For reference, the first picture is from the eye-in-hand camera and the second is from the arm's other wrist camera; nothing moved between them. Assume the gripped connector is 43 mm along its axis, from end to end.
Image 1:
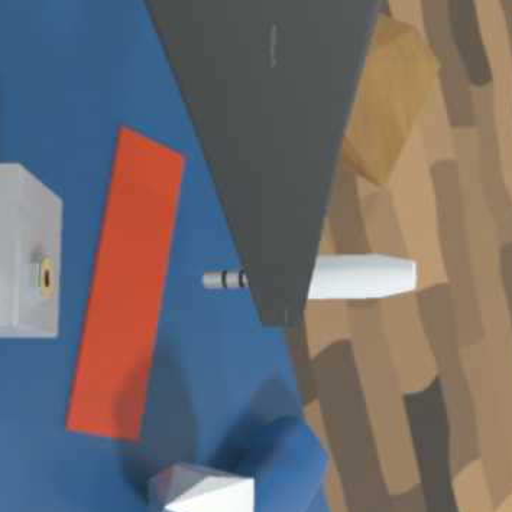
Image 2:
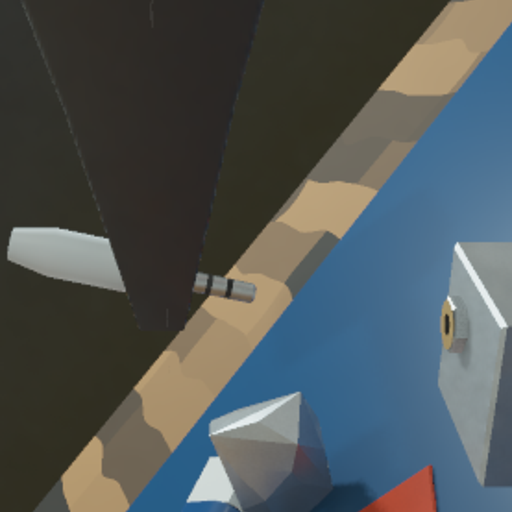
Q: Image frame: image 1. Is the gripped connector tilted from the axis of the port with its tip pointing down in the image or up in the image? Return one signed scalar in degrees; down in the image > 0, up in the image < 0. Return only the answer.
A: 1

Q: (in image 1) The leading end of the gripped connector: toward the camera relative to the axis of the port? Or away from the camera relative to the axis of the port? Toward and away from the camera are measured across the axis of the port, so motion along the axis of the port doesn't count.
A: Toward

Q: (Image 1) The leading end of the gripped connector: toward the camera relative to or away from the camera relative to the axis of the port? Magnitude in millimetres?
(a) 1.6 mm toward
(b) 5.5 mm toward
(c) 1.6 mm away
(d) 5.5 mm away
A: b

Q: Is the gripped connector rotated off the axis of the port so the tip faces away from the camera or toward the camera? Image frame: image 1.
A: Away
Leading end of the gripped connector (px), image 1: [204, 279]
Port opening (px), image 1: [46, 278]
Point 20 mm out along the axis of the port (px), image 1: [142, 278]
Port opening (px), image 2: [447, 324]
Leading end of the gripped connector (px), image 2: [254, 294]
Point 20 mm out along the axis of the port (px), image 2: [332, 324]
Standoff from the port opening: 33.6 mm
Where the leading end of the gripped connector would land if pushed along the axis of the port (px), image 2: [449, 294]
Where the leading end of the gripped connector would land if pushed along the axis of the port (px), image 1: [38, 280]

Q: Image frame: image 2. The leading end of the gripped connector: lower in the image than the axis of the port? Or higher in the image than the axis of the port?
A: Higher

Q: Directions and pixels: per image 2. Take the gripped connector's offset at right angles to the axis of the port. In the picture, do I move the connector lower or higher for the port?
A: Move it lower in the picture.
